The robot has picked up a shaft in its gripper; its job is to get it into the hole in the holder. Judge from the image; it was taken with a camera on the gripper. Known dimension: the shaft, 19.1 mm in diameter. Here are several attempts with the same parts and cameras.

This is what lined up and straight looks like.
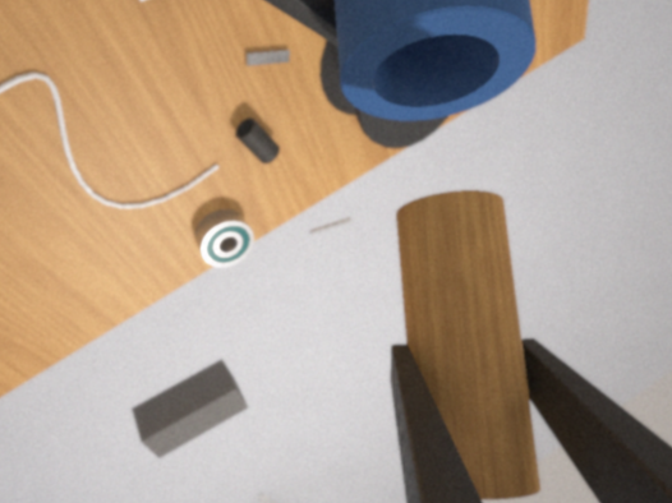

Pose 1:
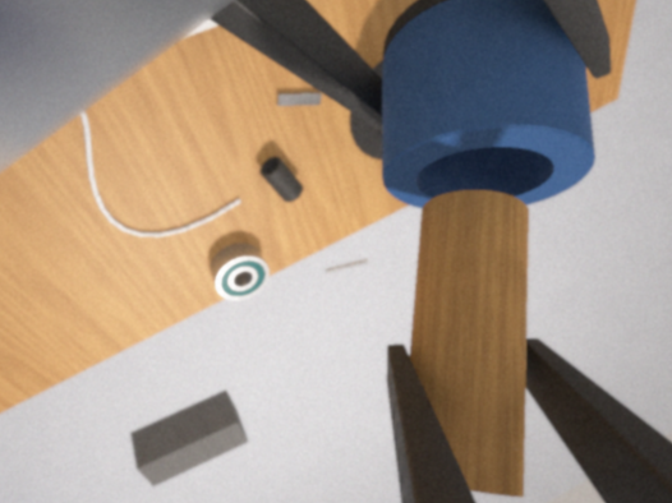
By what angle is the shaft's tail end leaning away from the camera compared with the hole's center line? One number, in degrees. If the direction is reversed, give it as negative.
-4.3

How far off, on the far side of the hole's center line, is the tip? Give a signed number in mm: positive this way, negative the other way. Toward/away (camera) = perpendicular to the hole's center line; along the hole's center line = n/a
2.7

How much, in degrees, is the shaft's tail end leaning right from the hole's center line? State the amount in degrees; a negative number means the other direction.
-4.5

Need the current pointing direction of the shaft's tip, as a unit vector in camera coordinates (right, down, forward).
[0.14, -0.95, 0.28]
